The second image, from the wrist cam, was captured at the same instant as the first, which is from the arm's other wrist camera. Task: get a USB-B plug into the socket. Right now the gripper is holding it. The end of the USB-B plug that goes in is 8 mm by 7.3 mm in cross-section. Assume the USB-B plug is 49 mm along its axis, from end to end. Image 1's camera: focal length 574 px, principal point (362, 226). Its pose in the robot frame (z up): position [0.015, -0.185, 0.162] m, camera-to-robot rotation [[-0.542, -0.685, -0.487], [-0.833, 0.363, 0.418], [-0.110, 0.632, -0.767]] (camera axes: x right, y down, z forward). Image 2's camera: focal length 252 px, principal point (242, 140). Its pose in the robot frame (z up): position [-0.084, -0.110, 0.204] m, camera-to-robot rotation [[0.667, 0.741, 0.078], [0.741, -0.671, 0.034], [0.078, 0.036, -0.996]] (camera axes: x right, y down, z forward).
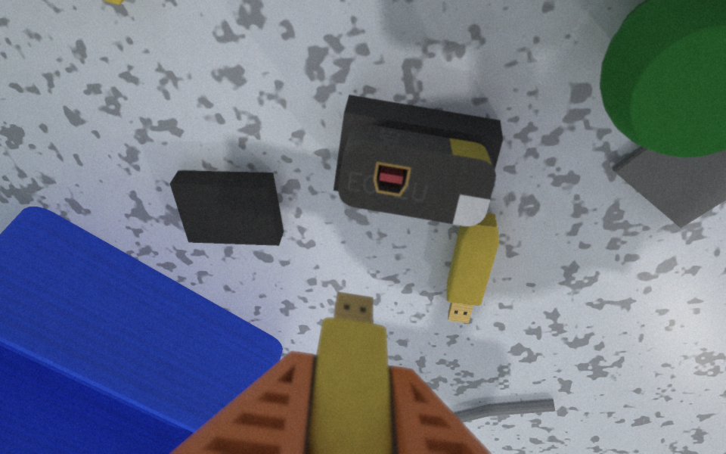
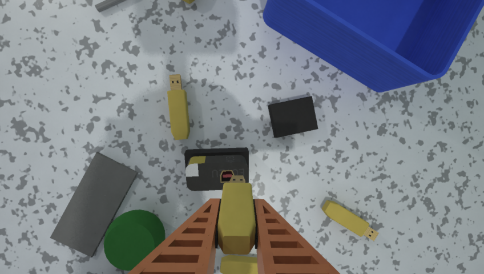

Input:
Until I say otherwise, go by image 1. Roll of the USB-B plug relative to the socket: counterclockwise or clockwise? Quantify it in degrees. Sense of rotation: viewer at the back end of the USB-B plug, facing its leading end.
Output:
Clockwise, 2 degrees
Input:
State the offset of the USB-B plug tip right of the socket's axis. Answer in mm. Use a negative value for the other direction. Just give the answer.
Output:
-5.3
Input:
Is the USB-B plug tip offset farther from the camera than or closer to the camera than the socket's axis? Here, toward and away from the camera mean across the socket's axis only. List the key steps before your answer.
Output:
Image 1: leading end at (352, 307), socket at (391, 179)
Image 2: leading end at (237, 181), socket at (227, 176)
Let g be the gap along the axis, d the offset away from image 1's camera, and s the offset to the right in image 1
s ≈ -5.3 mm
In image 1 it looks 29.3 mm out along the axis: 0.36 g + 0.93 d + 0.04 s = 29.3
In image 2 it looks 3.1 mm out along the axis: 0.4 g - 0.92 d + 0.01 s = 3.1
Solving: g = 42.8 mm, d = 15.2 mm
Answer: Farther
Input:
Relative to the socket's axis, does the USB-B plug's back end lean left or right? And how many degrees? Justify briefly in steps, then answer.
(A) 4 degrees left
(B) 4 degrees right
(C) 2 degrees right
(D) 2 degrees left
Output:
Leading end at (352, 307)
30 mm back along its center line: (348, 403)
If it were straight, that would be at (336, 401)
The difference has a component of 11.7 px right
At about 5.59 px/mm, that's 11.7 / 5.59 = 2.1 mm
Its back end leans asin(2.1 / 30) = 4° that way, so its leading end points left
Answer: B
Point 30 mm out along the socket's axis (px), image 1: (386, 226)
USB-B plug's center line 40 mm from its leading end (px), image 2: (236, 228)
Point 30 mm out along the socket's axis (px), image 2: (228, 197)
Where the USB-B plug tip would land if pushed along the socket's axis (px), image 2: (233, 155)
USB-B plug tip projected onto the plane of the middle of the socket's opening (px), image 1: (366, 225)
